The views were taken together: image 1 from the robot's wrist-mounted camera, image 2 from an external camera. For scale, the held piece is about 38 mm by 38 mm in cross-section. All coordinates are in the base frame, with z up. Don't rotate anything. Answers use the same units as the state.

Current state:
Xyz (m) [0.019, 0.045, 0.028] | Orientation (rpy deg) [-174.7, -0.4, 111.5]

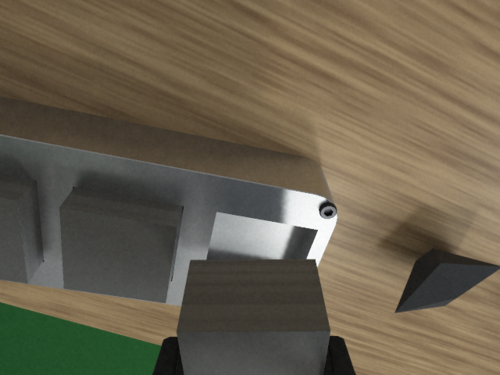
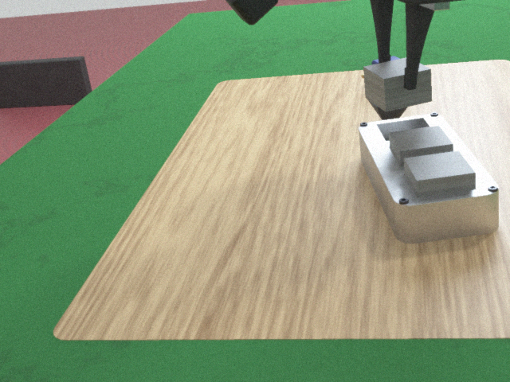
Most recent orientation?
[-174.7, -0.4, 111.5]

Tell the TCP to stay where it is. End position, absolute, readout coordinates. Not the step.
[0.019, 0.045, 0.028]

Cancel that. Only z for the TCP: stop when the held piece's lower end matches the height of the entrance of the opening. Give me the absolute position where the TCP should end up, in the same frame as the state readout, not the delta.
[0.019, 0.045, 0.002]
